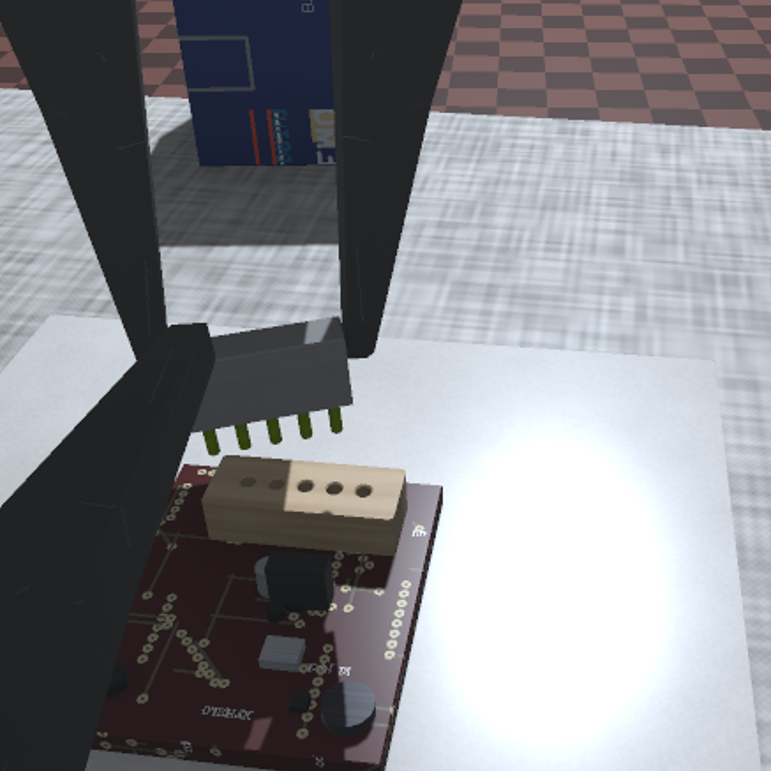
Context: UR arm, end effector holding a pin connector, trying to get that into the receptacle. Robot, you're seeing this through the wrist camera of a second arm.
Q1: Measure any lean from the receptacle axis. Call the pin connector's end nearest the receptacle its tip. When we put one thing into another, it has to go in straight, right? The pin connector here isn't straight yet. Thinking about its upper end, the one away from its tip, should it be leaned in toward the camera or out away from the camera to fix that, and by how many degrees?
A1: Out away from the camera, 6 degrees.
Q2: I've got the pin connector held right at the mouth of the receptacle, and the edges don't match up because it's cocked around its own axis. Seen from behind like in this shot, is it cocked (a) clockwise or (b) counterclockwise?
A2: b
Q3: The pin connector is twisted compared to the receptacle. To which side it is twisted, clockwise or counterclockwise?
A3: Counterclockwise
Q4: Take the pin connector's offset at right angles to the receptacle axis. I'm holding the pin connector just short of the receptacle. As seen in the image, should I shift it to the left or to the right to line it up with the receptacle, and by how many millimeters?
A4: To the right, 3.8 mm
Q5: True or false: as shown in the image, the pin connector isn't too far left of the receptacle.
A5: False
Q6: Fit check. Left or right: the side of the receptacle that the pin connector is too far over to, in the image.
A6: Left
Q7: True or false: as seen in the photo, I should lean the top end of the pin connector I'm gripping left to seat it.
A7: False
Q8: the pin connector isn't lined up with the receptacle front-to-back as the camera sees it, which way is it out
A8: back, away from the camera
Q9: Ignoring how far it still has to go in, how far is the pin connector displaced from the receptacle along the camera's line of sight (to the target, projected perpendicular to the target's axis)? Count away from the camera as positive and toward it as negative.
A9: +0.9 mm
